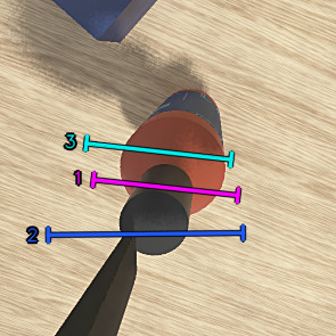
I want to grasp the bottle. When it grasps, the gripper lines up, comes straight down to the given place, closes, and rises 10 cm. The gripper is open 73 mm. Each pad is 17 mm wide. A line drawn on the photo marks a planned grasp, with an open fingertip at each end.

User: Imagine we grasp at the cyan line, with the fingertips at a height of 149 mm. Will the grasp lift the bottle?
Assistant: No.
